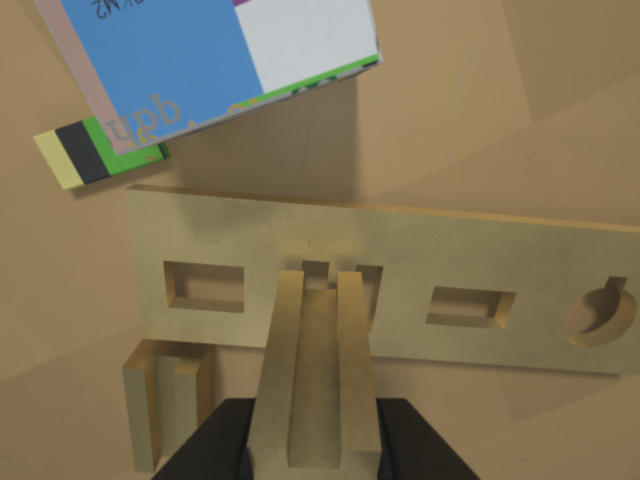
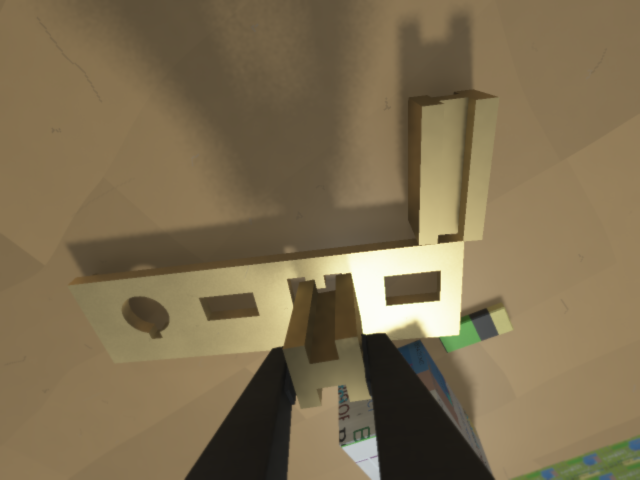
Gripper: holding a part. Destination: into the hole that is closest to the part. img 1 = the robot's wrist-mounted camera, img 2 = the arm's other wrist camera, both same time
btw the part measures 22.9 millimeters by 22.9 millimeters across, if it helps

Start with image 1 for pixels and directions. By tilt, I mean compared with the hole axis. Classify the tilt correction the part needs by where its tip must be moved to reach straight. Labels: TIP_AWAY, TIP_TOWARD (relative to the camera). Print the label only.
TIP_AWAY
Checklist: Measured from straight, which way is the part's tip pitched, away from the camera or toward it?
The tip is pitched 11° toward the camera.
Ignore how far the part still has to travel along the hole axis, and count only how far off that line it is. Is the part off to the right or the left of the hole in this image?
The left
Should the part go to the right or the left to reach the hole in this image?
The right
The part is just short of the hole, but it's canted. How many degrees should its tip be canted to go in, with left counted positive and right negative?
+2°
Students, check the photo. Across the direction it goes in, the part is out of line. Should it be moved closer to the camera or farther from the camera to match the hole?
Farther
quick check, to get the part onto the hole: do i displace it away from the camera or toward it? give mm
away from the camera, 0.9 mm
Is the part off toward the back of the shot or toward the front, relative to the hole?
Toward the front
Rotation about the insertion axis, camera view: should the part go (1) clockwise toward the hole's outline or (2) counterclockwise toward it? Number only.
1
